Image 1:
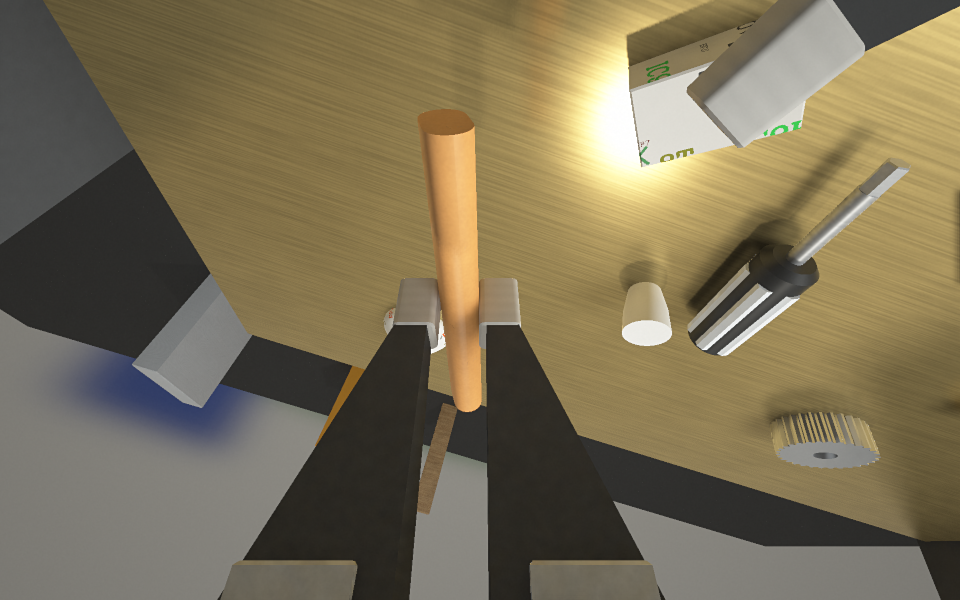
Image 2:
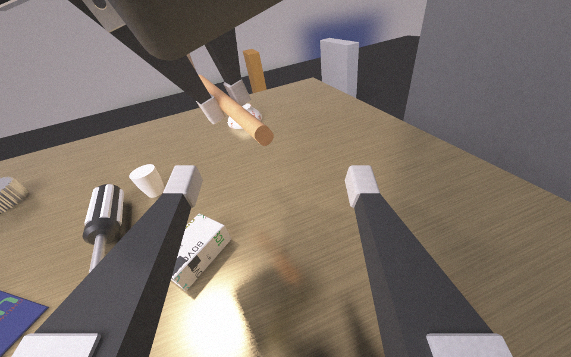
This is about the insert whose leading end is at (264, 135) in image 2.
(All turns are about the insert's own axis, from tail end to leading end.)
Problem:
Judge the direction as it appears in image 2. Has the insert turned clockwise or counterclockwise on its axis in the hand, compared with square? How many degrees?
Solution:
counterclockwise, 15 degrees
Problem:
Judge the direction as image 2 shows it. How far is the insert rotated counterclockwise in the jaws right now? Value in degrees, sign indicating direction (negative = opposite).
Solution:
15
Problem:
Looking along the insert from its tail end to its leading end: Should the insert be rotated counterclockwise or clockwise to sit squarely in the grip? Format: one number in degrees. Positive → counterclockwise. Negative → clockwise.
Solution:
15
